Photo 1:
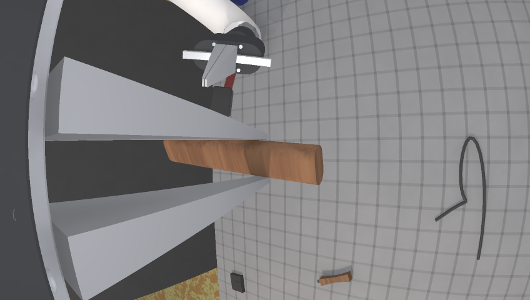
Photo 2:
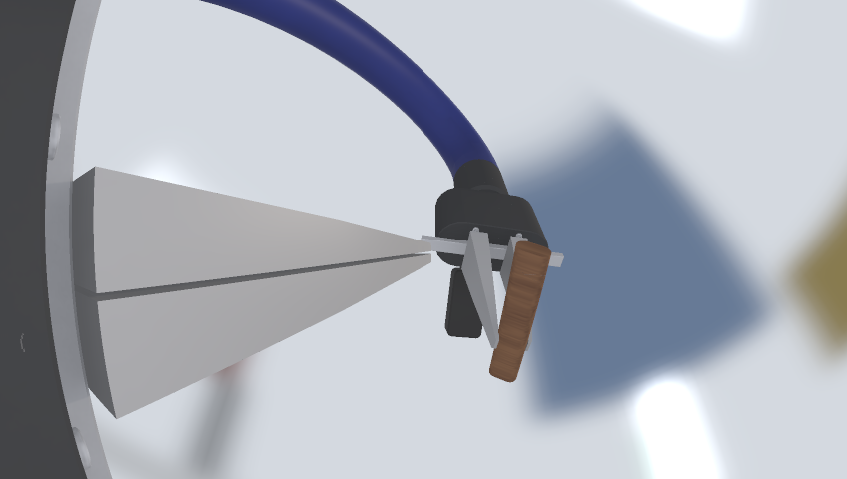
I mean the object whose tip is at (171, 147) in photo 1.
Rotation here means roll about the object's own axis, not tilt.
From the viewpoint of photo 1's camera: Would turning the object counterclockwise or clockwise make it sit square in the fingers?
Clockwise
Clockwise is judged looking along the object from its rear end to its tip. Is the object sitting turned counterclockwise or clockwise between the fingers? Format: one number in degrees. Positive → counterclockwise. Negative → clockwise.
28
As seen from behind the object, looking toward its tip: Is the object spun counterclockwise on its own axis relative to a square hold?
Yes
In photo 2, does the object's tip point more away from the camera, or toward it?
Toward
